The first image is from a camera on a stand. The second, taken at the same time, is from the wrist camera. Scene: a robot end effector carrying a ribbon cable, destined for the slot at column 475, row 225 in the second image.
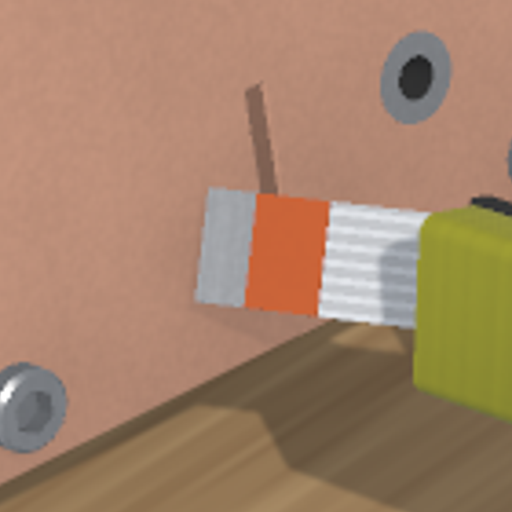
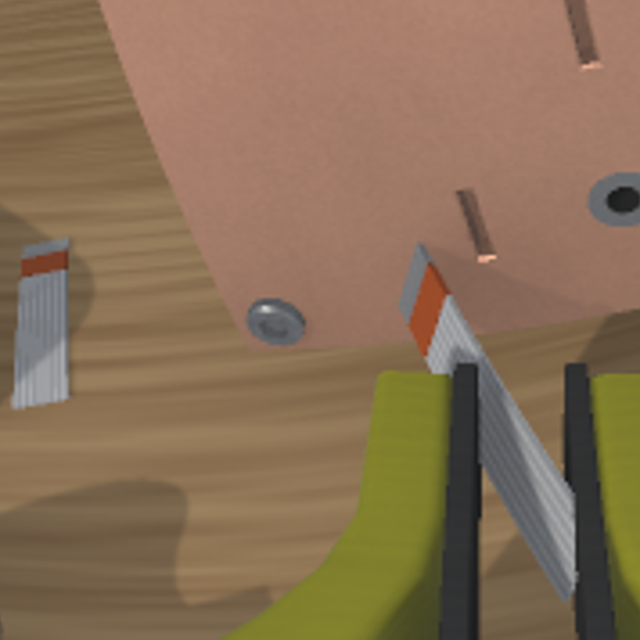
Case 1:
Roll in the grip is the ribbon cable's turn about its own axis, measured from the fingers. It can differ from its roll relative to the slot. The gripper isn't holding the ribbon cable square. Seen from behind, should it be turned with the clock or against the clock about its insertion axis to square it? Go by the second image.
It should be turned against the clock.

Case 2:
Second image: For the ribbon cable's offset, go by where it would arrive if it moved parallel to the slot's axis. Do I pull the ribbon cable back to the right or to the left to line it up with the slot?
right

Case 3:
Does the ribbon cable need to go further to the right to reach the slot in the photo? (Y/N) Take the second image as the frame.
Y

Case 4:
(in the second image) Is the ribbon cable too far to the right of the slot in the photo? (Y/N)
N

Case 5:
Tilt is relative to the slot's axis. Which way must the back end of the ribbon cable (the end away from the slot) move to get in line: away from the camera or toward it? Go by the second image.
Away from the camera

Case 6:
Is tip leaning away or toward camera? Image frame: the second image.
away

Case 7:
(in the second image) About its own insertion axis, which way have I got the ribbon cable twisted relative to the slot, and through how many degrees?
Clockwise, through 30.3 degrees.

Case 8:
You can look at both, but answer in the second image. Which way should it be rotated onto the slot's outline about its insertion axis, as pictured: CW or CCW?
CCW

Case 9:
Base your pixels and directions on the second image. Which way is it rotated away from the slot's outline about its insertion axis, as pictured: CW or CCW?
CW

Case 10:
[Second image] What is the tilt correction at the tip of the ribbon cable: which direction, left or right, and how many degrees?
Right, 20.2°

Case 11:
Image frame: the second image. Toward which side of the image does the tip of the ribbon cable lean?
Left

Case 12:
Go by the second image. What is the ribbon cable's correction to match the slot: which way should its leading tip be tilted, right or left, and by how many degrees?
Right, 20.2 degrees

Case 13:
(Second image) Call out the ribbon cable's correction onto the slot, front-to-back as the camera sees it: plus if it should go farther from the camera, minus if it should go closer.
-7.2 mm

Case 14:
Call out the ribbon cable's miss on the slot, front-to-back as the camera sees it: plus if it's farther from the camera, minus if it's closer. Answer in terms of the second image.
+7.2 mm
